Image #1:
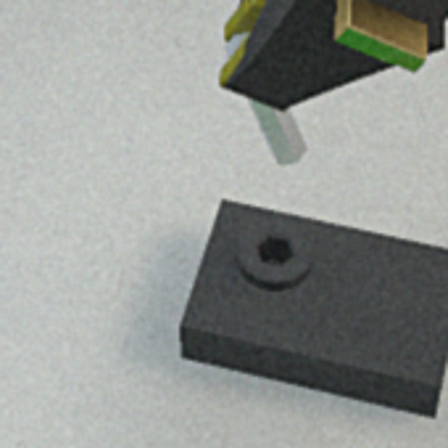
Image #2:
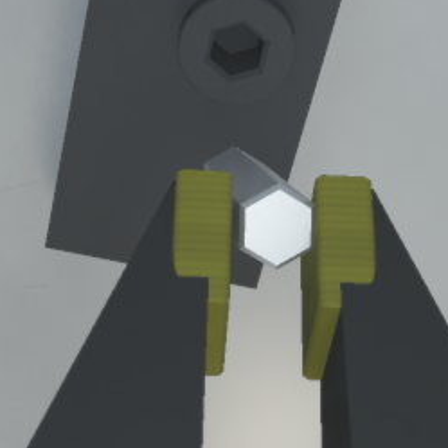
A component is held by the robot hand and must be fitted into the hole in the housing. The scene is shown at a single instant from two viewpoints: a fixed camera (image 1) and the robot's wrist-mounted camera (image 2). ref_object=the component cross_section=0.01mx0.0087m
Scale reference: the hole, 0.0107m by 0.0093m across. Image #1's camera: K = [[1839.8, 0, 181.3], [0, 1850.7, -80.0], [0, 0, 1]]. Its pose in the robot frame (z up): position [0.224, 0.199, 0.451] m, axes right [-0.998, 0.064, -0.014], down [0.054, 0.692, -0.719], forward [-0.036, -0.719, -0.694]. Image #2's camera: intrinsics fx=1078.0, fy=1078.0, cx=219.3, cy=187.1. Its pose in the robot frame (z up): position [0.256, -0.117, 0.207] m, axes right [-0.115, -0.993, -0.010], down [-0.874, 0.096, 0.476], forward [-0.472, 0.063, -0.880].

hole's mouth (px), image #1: (275, 249)
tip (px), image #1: (290, 154)
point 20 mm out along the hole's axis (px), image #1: (276, 205)
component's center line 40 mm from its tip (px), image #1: (241, 44)
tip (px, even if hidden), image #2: (232, 178)
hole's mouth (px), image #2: (236, 51)
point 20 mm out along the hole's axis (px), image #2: (237, 95)
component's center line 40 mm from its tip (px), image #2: (277, 227)
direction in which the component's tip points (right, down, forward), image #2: [-0.11, -0.14, 0.98]
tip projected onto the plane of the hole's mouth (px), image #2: (232, 68)
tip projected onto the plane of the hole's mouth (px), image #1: (286, 252)

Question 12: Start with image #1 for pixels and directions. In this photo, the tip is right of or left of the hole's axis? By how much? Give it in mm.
right, 3.3 mm

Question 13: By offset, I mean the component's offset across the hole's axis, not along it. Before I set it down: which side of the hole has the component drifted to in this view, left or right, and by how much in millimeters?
Right, 3.3 millimeters

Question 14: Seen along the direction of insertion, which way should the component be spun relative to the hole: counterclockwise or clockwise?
It should be spun clockwise.

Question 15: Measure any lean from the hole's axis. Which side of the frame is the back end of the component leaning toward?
Left

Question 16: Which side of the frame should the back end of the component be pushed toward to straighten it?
Right

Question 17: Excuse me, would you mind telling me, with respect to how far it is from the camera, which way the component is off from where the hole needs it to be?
Too near the camera

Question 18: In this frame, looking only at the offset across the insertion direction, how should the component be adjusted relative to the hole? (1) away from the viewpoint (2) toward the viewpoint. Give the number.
1

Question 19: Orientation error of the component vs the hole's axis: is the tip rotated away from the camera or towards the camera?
towards

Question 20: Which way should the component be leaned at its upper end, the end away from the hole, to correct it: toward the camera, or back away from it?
Toward the camera

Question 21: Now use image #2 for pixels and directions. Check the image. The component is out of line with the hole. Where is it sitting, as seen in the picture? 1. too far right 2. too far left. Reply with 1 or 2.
2

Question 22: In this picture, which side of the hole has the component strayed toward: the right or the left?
It has strayed toward the left.
